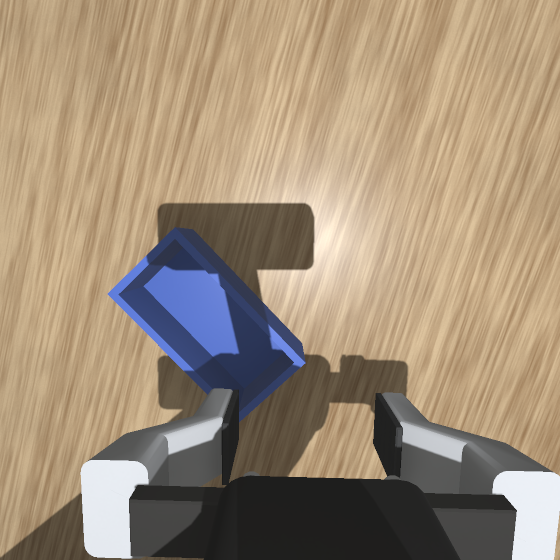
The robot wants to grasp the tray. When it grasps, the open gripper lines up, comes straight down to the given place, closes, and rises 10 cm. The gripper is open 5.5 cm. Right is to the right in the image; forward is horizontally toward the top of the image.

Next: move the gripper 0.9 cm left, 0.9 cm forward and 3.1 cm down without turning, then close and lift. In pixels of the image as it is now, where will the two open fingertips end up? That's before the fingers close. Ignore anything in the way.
[229, 365] and [340, 367]

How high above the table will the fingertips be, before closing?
3.7 cm

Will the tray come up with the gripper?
No.
